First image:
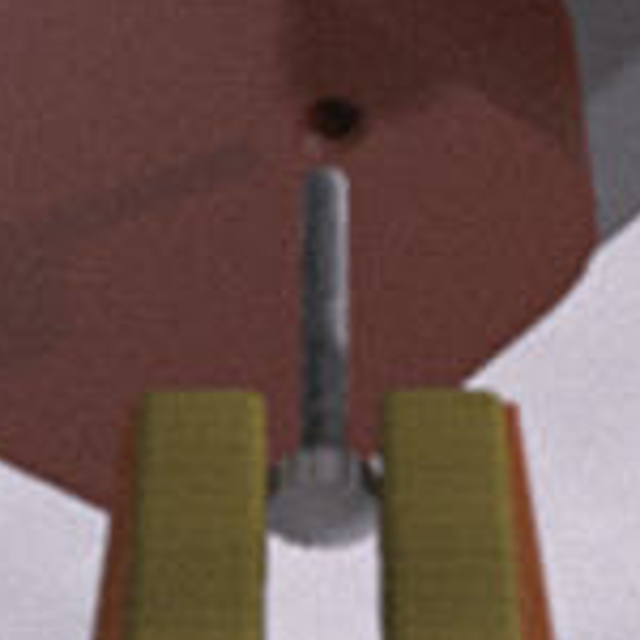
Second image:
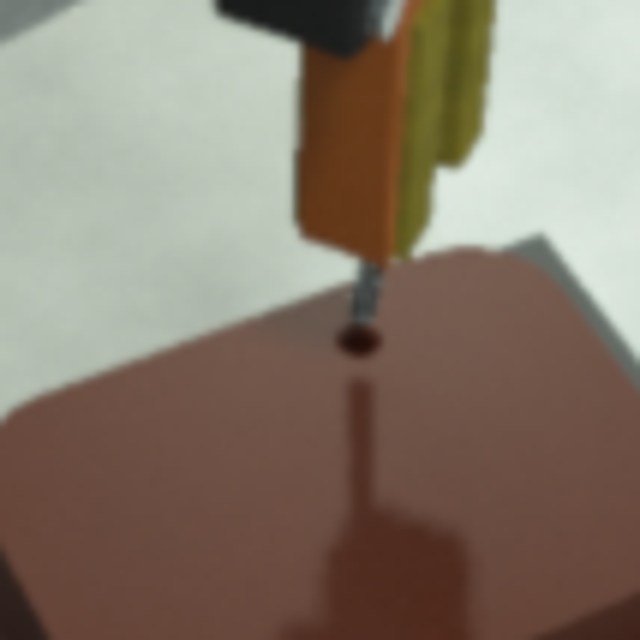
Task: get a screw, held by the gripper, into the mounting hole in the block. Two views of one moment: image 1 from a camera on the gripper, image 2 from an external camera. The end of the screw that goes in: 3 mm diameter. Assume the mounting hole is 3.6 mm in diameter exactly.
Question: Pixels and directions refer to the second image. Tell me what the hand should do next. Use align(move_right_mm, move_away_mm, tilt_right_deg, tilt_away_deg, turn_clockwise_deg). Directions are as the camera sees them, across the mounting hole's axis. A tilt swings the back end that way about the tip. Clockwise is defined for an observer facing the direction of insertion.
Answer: align(-0.3, 0.7, -5, 2, 0)
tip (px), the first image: (324, 182)
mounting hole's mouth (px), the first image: (331, 126)
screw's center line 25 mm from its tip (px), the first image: (323, 489)
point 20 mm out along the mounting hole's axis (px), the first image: (334, 336)
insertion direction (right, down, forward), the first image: [-0.01, -0.74, 0.68]
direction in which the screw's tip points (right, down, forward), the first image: [0.00, -0.79, 0.61]
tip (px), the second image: (362, 313)
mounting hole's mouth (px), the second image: (358, 340)
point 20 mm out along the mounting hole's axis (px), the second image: (364, 213)
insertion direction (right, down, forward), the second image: [-0.09, 0.71, 0.69]
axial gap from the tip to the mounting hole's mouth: 5.1 mm
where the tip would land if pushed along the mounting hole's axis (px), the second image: (361, 345)
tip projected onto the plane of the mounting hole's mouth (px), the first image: (323, 132)
